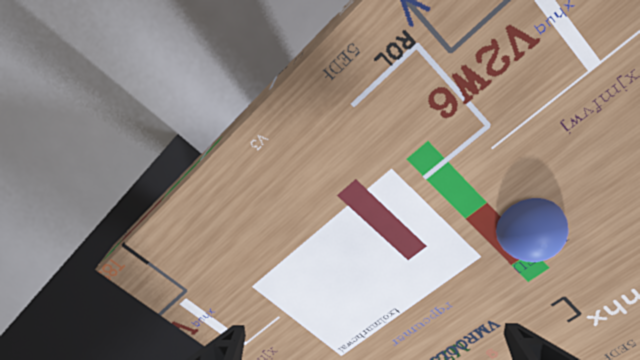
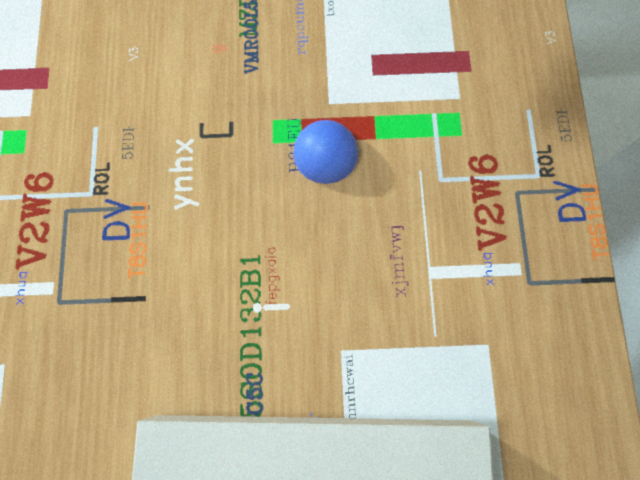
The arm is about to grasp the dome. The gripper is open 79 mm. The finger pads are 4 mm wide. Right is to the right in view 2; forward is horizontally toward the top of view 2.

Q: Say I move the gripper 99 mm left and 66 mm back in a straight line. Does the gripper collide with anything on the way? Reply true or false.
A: false
